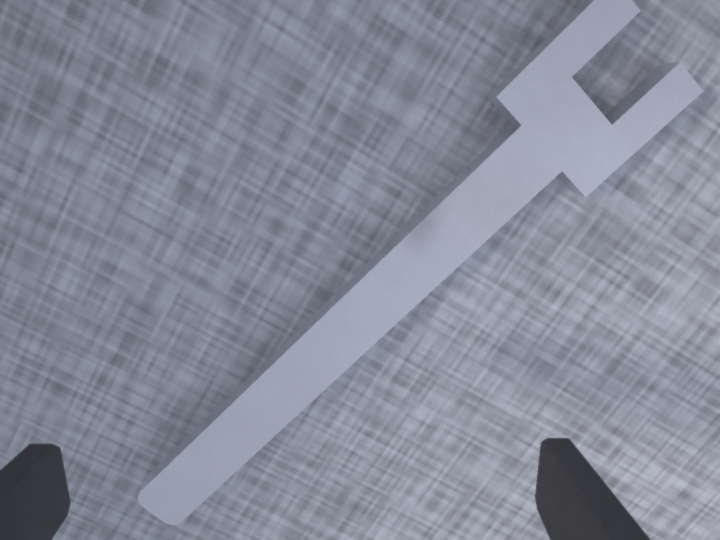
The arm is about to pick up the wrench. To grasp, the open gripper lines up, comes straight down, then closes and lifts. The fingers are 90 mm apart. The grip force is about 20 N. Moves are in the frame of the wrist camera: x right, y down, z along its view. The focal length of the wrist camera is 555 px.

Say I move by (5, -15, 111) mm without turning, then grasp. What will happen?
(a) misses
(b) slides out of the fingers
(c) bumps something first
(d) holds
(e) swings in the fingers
e

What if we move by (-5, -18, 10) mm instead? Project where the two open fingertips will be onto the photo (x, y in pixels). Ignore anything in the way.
(67, 371) and (499, 367)

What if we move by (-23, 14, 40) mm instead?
(60, 471) and (402, 467)
